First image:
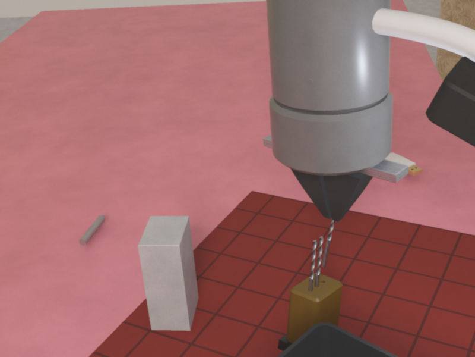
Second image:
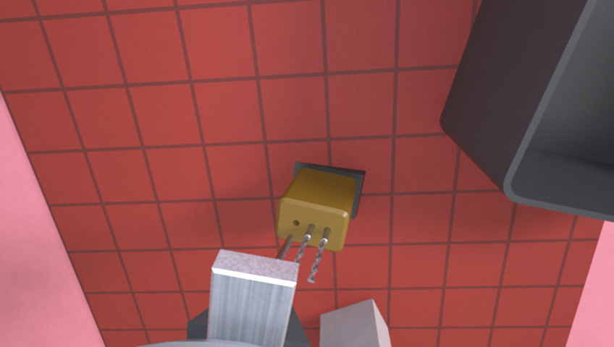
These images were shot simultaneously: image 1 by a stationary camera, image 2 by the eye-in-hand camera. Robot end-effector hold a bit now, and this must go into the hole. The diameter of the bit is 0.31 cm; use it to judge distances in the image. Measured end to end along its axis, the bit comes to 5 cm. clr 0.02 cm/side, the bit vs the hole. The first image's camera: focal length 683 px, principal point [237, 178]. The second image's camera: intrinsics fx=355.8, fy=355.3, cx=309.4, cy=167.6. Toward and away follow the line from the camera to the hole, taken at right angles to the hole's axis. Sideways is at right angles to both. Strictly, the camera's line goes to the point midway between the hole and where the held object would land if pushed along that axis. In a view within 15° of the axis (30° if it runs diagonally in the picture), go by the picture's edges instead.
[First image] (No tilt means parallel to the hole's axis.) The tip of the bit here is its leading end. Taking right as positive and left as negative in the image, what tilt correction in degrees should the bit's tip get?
5°

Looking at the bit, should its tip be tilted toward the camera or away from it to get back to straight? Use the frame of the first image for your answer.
toward

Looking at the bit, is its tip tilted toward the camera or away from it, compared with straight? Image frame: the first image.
away
